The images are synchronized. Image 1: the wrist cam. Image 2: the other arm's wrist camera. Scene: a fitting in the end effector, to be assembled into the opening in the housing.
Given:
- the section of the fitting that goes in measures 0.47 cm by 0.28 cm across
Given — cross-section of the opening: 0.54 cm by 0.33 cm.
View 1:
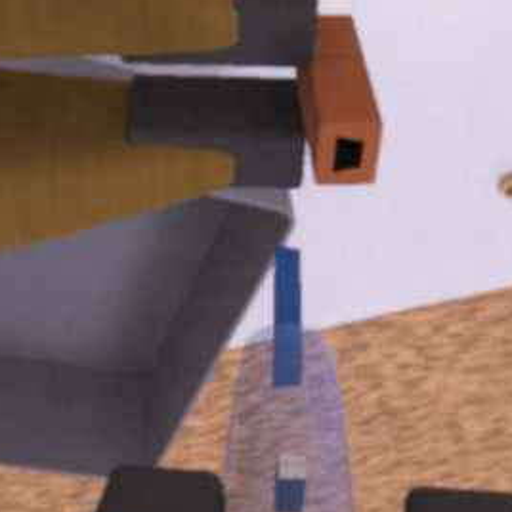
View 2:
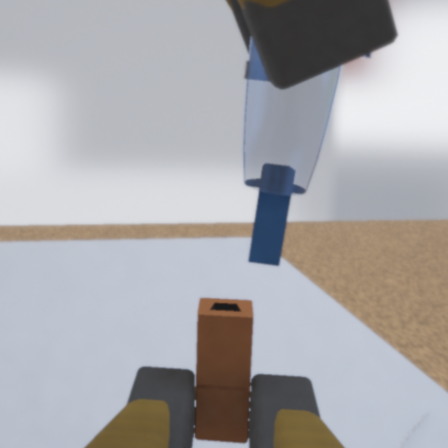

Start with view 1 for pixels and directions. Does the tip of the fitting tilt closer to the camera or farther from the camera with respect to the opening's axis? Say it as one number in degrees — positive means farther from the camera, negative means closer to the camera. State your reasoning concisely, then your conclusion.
If it were straight, the fitting would be seen about 46° from end-on
It's seen about 51° from end-on
Its rear end leans 51 - 46 = 5° farther from the camera, so its tip points closer to the camera
So: -5
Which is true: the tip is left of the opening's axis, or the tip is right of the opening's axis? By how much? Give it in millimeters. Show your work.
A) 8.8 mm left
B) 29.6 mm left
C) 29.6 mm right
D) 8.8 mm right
Tip at [287, 258], opening at [348, 154]
Gap along the axis ≈ 11.1 mm
Pushed straight in, it lands at [278, 190]
Its miss has a component of 75.2 px left
Scale that way ≈ 8.55 px/mm
Offset = 75.2 / 8.55 = 8.8 mm
So: A
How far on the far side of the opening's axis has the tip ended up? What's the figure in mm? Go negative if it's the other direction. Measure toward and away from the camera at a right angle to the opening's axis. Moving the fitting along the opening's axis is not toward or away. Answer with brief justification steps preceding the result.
View 1: tip at [287, 258], opening at [348, 154]
View 2: tip at [262, 260], opening at [225, 306]
Let g be the gap along the axis, d the offset away from view 1's camera, and s the offset to the right in view 1
s ≈ -8.8 mm
In view 1 it looks 9.6 mm out along the axis: 0.65 g + 0.76 d + 0.05 s = 9.6
In view 2 it looks 7.1 mm out along the axis: 0.92 g + 0.08 d + 0.39 s = 7.1
Solving: g = 11.1 mm, d = 3.7 mm
So: +3.7
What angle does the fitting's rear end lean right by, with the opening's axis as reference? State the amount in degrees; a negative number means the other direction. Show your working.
Tip at [287, 258]
20 mm back along its center line: [287, 424]
If it were straight, that would be at [307, 413]
The difference has a component of 22.3 px left
At about 10.66 px/mm, that's 22.3 / 10.66 = 2.1 mm
Its rear end leans asin(2.1 / 20) = 6° that way, so its tip points right
So: -6
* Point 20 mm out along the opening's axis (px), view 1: [377, 282]
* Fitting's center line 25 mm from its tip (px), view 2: [289, 93]
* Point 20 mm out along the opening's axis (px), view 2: [229, 192]
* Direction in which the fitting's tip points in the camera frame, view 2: [-0.10, 0.95, 0.28]
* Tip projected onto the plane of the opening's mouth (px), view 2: [259, 329]
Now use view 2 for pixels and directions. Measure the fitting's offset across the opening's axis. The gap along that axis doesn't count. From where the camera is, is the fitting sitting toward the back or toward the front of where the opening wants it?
front
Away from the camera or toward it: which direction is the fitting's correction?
Away from the camera.
